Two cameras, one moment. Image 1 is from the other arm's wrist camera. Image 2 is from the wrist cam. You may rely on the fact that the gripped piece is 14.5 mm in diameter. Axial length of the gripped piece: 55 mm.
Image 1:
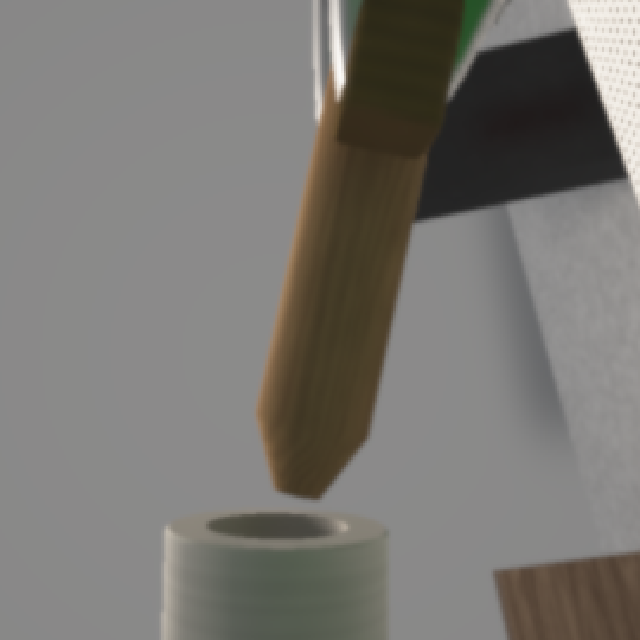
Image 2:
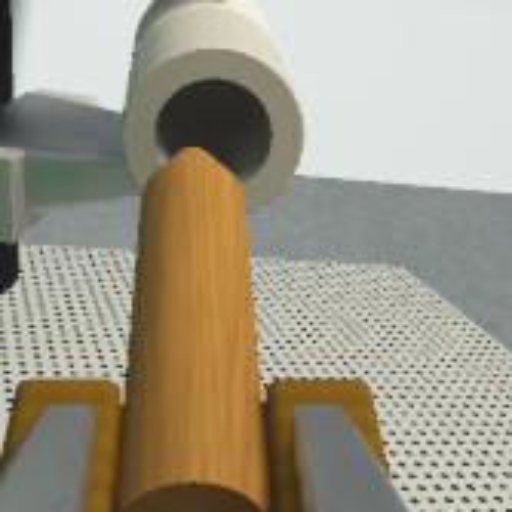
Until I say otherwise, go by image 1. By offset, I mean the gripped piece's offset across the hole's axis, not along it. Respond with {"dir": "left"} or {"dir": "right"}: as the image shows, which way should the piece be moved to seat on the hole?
{"dir": "left"}
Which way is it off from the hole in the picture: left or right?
Right
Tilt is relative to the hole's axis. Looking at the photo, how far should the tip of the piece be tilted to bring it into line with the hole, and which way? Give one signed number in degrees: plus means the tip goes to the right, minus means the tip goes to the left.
12°
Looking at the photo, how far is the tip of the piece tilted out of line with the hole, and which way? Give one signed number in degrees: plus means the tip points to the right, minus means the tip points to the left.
-12°
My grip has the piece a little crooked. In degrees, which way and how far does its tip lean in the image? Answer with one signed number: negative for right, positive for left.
12°
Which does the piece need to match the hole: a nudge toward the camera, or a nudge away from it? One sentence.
It needs a nudge away from the camera.
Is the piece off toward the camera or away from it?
toward
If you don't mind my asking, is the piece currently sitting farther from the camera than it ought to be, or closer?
closer
